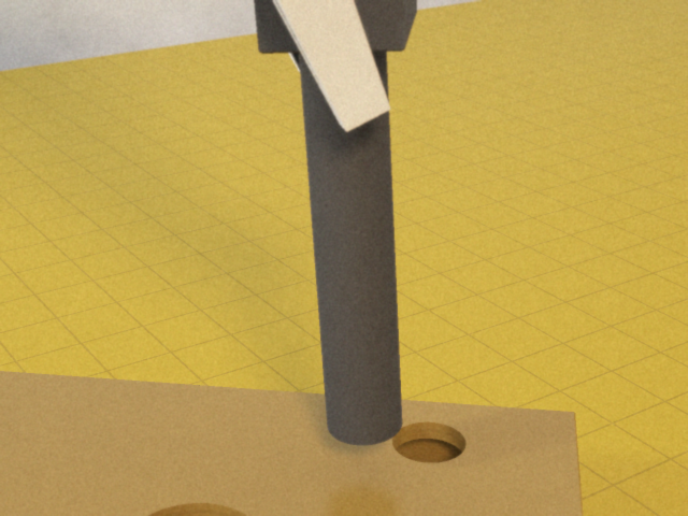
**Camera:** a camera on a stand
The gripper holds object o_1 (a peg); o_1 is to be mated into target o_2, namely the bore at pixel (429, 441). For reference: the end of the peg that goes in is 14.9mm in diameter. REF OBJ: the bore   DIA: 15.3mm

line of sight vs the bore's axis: 56.9°
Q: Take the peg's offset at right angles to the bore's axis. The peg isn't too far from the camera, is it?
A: No, it isn't.
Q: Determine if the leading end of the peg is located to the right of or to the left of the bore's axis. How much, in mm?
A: left, 13.0 mm
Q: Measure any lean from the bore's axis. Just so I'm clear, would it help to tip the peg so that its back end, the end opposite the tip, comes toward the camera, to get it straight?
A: No
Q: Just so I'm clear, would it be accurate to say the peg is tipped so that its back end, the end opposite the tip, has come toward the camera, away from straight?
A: Yes
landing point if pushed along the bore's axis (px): [364, 465]
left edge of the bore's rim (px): [392, 440]
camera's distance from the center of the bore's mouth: 24.2 cm
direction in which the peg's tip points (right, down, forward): [0.06, 0.90, 0.44]
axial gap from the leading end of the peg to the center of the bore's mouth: 9.9 mm
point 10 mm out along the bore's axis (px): [430, 400]
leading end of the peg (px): [364, 423]
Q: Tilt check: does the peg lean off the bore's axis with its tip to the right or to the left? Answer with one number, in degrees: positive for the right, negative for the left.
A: 3.0
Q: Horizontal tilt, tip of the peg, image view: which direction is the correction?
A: Left
